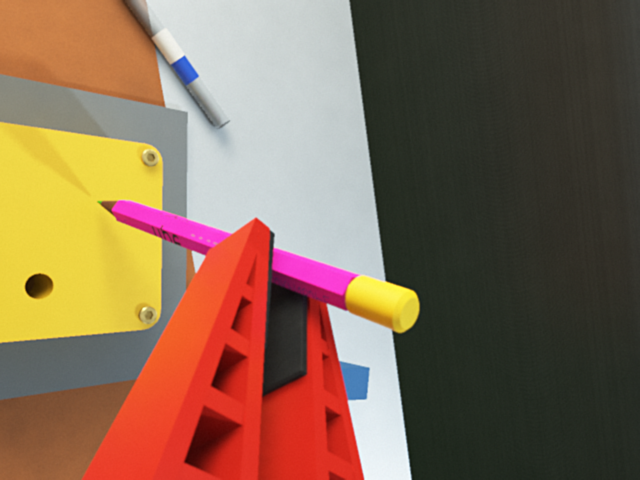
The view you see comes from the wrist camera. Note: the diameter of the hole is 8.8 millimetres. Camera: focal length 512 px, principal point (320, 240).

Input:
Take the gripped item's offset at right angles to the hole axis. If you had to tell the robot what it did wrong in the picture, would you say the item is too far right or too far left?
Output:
I'd say it's too far right.

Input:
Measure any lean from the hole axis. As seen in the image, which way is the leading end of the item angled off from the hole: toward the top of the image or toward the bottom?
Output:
top

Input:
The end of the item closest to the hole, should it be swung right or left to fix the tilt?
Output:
It should be swung right.

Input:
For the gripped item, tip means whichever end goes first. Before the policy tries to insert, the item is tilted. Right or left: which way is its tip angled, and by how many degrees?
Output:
Left, 7.5 degrees

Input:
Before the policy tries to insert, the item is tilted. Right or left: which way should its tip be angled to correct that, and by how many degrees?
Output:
Right, 7.5 degrees

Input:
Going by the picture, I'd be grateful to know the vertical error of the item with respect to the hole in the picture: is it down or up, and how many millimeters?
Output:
Up, 29.8 mm

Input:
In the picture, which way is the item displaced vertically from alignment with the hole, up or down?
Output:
Up

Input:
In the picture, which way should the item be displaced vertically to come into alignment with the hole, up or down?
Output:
Down
